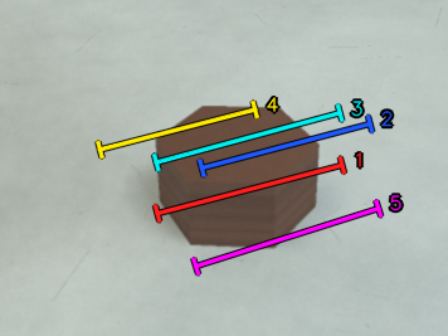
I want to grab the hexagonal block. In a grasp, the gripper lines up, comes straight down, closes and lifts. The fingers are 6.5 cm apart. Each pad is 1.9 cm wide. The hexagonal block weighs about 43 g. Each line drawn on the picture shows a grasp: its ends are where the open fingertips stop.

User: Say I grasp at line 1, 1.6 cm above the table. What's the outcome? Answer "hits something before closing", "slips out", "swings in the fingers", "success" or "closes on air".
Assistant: success
